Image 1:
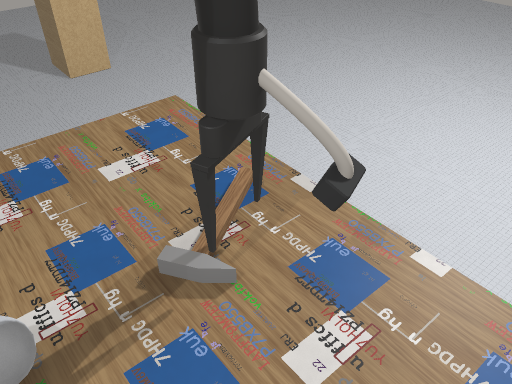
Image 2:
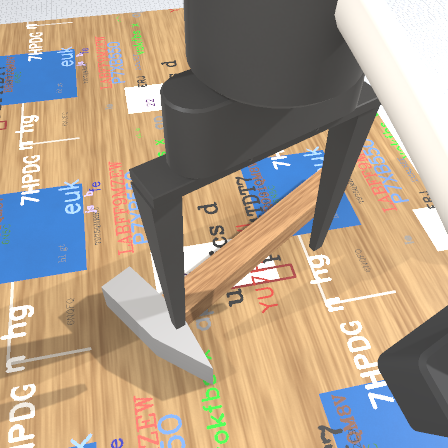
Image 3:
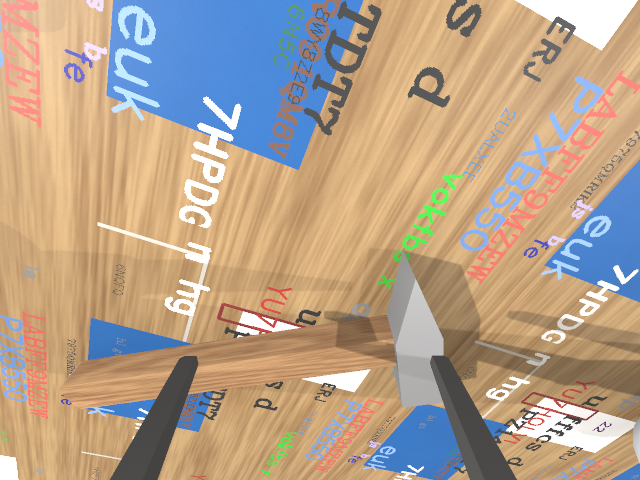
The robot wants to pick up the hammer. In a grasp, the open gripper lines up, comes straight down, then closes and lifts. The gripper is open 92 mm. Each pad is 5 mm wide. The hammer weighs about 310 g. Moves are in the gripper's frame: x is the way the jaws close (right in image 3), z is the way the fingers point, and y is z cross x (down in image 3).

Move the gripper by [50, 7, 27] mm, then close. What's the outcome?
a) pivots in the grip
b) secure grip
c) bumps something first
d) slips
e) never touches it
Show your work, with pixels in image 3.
Open fingertips: [323, 322] and [513, 322]
Their height above the table: 16 mm
Way in: clear.
The fingers overlap it by 6 mm from their tips.
Width at the pads: 20 mm
Once gripped, the pads press on it about 15° from head-on.
Weight: about 310 g
Center of mass: [390, 347], 25 mm horizontally from the middle of where it's gripped
The pads can hold that.
Answer: b
